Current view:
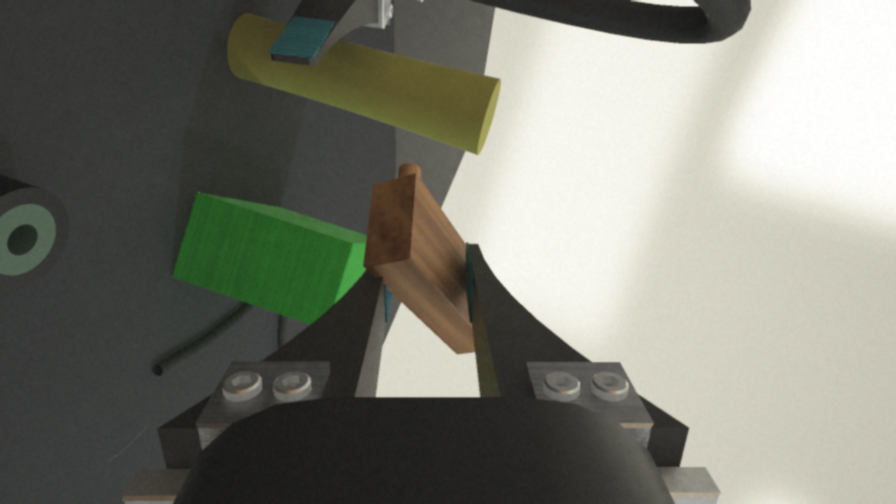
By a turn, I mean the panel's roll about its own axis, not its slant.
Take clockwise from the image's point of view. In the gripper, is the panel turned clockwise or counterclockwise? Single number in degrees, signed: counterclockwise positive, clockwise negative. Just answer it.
24.5
